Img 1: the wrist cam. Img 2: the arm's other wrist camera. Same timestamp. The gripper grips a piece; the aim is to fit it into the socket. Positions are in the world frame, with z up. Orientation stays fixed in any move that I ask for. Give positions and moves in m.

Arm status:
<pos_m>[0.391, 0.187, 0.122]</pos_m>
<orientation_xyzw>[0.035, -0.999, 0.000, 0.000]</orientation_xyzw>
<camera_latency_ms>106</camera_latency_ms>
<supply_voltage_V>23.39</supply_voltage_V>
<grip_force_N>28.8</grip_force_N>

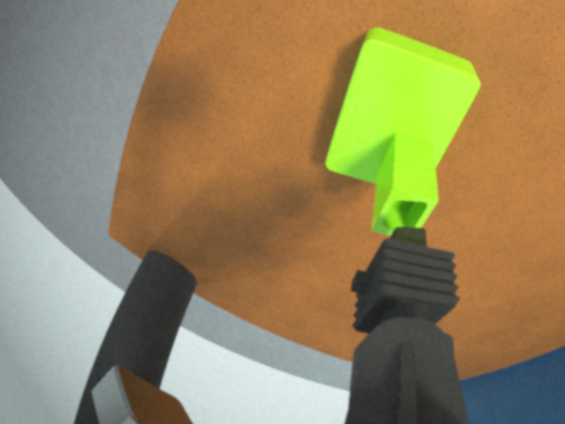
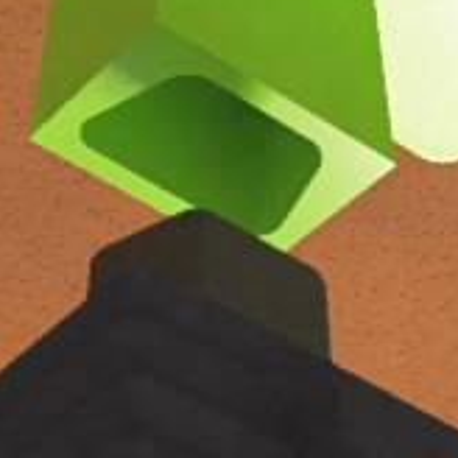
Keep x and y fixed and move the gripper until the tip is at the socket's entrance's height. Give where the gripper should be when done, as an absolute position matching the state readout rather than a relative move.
[0.391, 0.187, 0.108]
